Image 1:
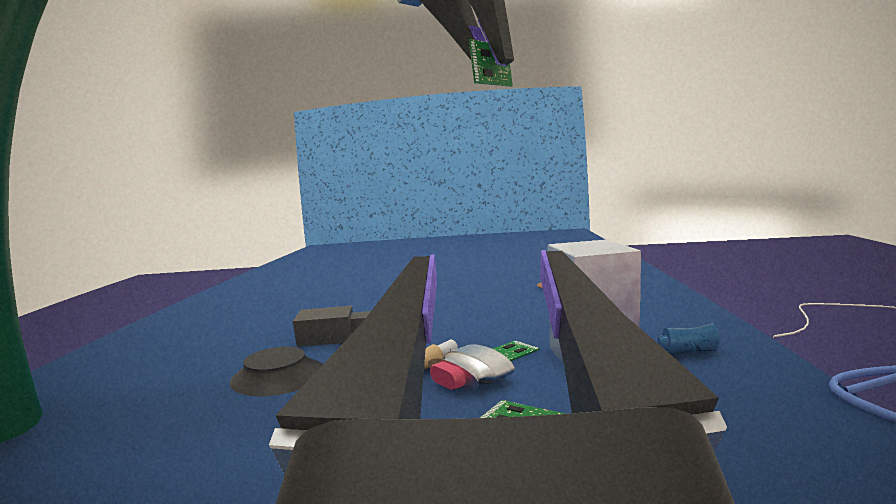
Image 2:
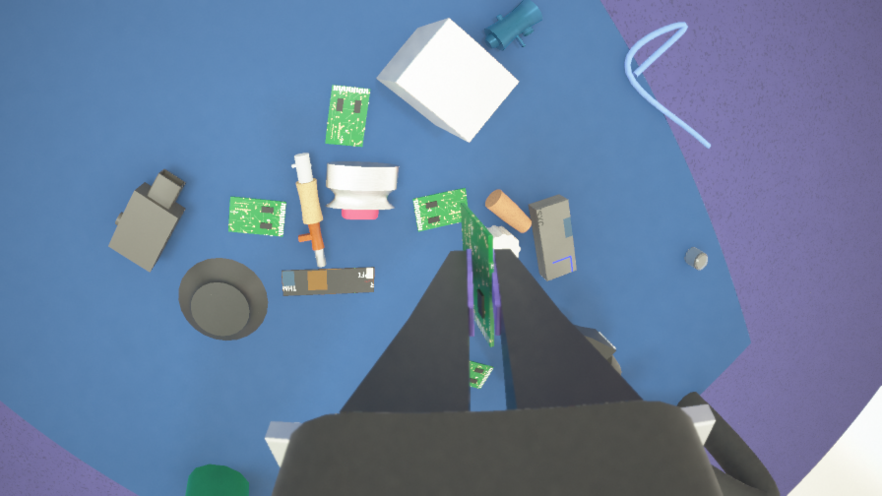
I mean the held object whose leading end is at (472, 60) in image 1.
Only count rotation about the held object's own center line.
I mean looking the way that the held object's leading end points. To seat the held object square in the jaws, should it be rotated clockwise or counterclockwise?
clockwise
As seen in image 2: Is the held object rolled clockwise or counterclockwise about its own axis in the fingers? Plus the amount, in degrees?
counterclockwise, 18 degrees
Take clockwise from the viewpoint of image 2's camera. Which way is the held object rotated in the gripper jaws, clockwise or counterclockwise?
counterclockwise
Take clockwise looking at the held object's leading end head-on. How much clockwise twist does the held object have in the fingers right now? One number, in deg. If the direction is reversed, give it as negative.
18
